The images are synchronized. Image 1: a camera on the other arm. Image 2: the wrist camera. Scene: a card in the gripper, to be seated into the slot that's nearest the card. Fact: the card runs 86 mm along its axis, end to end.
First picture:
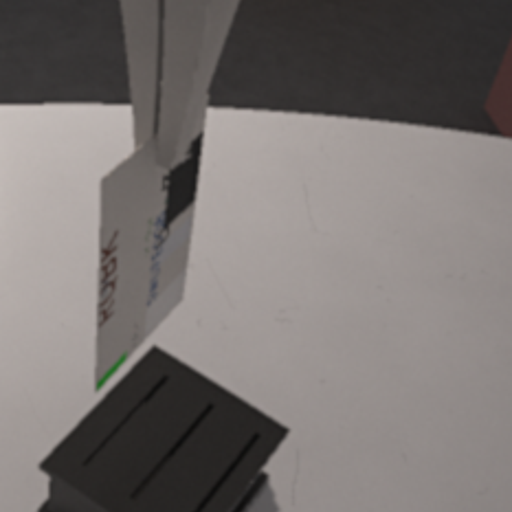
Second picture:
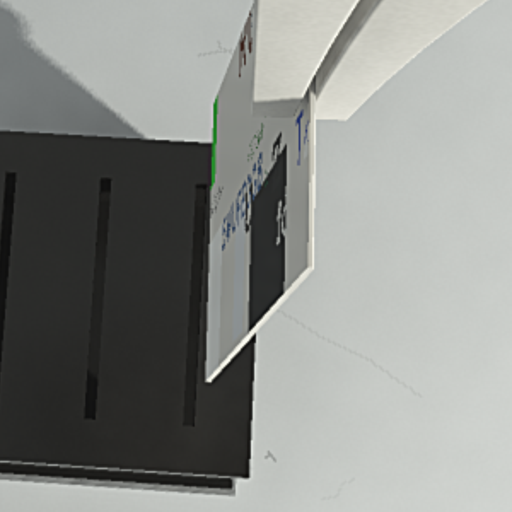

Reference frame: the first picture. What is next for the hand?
Swing the card's rear end 3° to the right, pivoting on its tip. Move the card 2 mm away from the viewer. Then push it straight in.
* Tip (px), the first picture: [140, 343]
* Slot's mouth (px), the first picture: [127, 419]
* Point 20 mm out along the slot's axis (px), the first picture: [133, 387]
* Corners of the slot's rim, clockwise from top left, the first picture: [164, 374], [170, 377], [87, 468], [81, 464]
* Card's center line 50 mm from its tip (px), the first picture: [151, 231]
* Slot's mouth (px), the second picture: [195, 302]
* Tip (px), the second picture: [211, 240]
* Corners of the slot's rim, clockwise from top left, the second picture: [195, 183], [207, 183], [194, 426], [182, 425]
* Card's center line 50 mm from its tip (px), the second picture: [259, 152]
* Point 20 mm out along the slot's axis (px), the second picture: [202, 281]
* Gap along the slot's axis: 47 mm
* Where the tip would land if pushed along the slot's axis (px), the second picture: [192, 295]
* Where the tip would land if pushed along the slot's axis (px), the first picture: [127, 422]
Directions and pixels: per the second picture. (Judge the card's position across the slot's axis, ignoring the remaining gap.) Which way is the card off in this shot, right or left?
It's off to the left.
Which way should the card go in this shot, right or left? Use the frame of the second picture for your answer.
It should go right.
